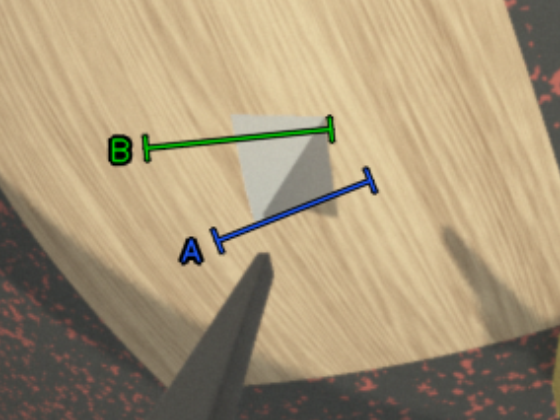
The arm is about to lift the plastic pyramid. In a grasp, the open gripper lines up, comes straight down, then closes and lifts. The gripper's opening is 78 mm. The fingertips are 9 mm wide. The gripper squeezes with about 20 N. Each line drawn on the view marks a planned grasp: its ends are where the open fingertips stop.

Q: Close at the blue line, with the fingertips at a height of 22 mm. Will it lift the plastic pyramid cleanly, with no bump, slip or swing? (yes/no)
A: no
